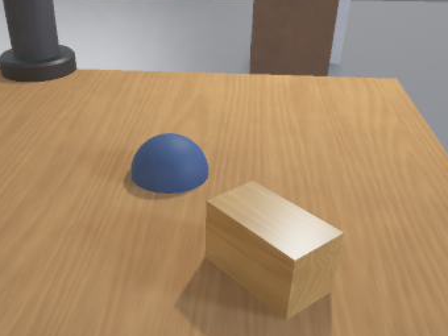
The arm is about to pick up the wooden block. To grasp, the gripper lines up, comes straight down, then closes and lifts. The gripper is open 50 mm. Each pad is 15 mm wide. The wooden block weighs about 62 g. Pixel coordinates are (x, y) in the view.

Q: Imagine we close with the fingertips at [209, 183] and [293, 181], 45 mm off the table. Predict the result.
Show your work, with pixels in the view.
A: Way in: clear.
Between the pads: nothing. They close 4 mm short of it.
Answer: The fingers miss it, and close on air.
